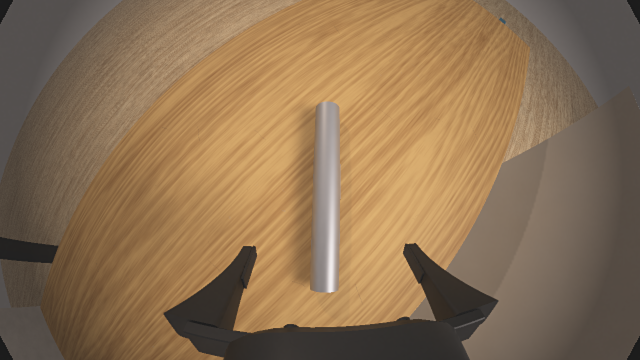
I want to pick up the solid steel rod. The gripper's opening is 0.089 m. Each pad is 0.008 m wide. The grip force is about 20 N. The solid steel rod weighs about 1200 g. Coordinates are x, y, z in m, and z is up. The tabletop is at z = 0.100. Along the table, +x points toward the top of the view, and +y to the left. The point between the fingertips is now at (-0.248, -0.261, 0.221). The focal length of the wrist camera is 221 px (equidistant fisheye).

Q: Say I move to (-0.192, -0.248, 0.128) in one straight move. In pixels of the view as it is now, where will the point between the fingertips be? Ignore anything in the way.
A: (312, 191)

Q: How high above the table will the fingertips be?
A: 0.028 m

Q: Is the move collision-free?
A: Yes
